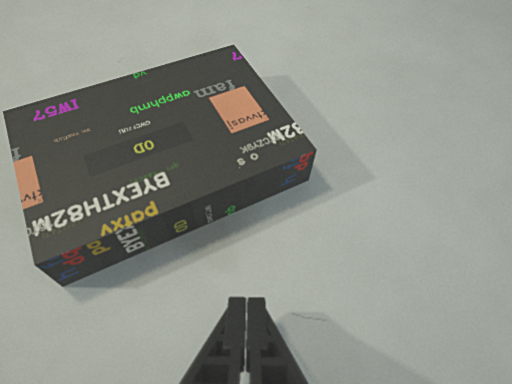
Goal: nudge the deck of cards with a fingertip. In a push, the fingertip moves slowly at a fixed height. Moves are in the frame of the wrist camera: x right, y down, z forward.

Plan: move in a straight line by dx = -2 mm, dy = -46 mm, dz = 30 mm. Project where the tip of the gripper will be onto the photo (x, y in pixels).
(244, 161)

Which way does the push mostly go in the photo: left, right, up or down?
up

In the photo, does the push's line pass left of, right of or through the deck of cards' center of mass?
Right of it

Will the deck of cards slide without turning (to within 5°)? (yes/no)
no
